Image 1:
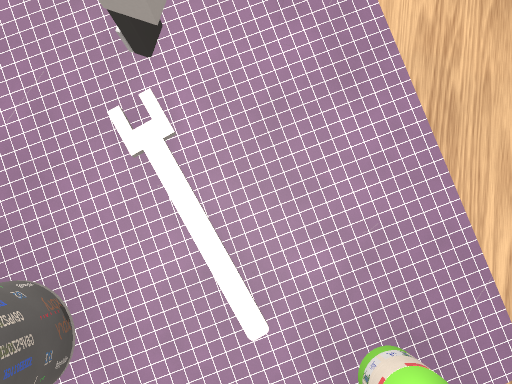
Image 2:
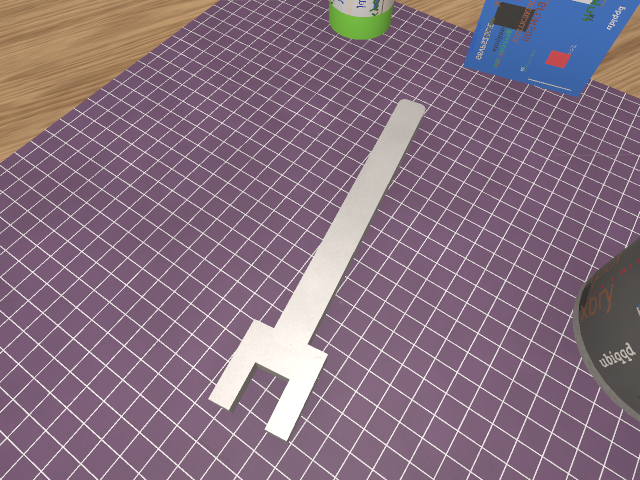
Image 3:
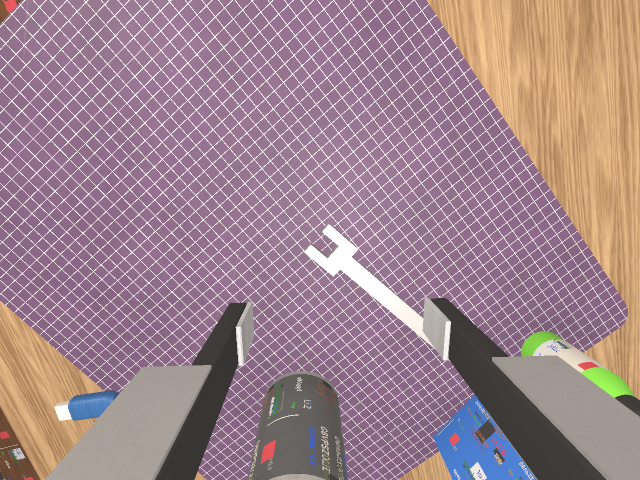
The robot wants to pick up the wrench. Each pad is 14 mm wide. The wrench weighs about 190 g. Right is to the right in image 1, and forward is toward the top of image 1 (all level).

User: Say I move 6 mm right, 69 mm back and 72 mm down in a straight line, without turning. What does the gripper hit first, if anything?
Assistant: Nothing
